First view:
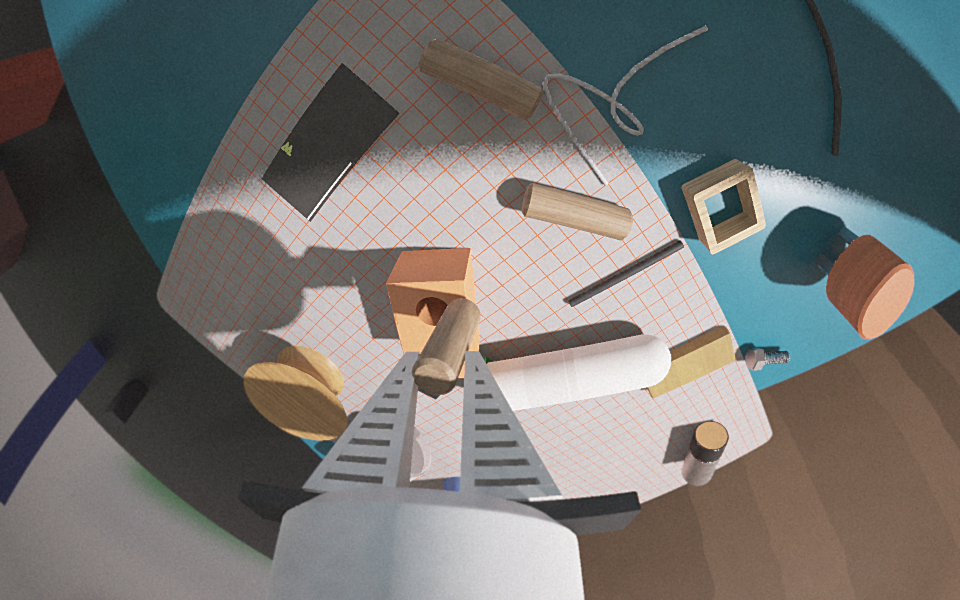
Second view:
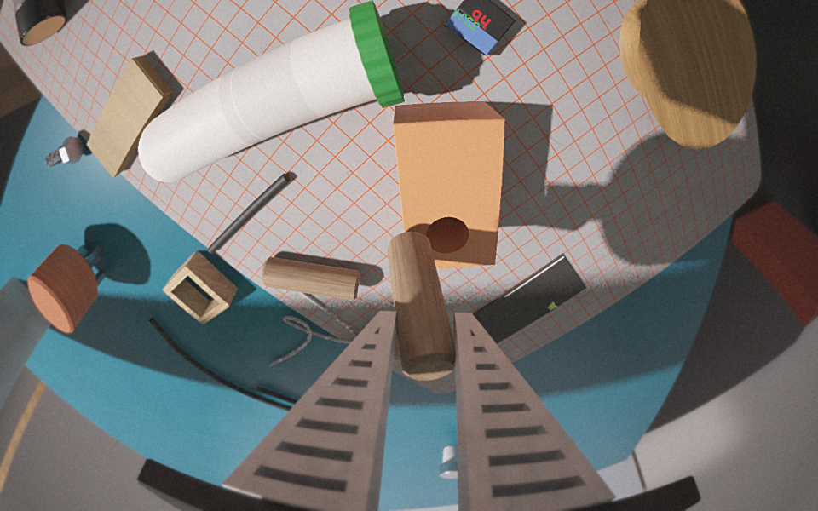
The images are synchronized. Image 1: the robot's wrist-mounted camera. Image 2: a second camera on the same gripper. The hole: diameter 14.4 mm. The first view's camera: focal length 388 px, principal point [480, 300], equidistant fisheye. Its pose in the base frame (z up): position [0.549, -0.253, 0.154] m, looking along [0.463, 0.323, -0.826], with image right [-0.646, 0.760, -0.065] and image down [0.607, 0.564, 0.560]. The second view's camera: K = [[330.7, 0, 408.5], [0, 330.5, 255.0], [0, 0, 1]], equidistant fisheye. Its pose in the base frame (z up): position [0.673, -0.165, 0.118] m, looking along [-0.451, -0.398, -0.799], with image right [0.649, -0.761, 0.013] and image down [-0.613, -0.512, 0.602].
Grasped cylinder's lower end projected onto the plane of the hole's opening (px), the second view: [408, 240]
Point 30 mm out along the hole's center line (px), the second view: [459, 300]
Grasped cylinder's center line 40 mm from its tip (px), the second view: [428, 355]
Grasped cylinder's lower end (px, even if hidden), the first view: [463, 312]

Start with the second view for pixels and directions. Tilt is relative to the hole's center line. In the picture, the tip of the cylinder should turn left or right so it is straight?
right

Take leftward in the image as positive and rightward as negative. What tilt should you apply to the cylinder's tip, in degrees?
-5°
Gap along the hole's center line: 2 mm
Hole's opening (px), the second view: [447, 235]
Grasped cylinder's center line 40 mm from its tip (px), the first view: [436, 371]

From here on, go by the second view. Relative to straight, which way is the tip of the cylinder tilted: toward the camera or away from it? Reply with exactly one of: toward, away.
toward

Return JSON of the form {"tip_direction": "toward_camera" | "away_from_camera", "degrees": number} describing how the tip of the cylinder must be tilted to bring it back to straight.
{"tip_direction": "away_from_camera", "degrees": 9}
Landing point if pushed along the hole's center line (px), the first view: [464, 309]

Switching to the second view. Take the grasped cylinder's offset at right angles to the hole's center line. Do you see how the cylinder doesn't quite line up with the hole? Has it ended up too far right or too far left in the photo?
It's ended up too far left.
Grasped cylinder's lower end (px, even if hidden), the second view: [408, 244]
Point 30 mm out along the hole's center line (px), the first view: [419, 362]
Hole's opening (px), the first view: [433, 311]
